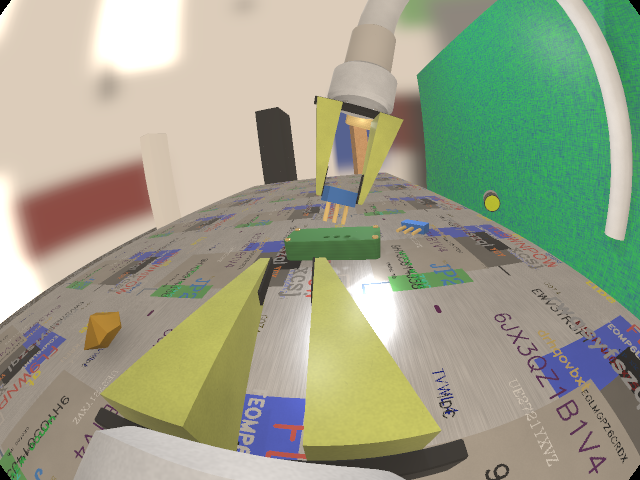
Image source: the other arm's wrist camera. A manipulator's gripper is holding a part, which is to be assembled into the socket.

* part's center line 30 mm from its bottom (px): (340, 195)
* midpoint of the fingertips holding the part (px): (339, 199)
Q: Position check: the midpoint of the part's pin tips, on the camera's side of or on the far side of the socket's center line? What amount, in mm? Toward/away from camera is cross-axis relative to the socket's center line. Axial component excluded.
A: Can't tell exactly from this view: somewhere between 5 mm to the camera's side and 10 mm to the far side. I'd look again from closer, or from another side.
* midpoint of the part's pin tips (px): (333, 222)
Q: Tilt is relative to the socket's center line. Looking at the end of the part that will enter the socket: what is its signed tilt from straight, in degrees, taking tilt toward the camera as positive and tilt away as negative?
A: 10.3°
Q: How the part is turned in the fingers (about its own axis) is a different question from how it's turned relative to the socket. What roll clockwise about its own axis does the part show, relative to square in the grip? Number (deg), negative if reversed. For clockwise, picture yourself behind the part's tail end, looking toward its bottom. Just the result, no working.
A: -26.3
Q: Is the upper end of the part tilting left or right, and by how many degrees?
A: Right, 18.3 degrees
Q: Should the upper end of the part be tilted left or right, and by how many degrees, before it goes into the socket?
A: Left, 18.3 degrees
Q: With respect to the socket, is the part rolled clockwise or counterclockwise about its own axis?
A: counterclockwise
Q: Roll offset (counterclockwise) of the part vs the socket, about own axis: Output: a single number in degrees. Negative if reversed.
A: 41.7
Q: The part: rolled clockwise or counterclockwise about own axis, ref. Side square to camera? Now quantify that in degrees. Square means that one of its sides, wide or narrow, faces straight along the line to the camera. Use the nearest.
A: counterclockwise, 33.5°
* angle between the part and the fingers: 0.0°
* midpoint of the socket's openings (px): (336, 236)
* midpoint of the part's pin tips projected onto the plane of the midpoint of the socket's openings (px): (335, 237)
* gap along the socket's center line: 17 mm
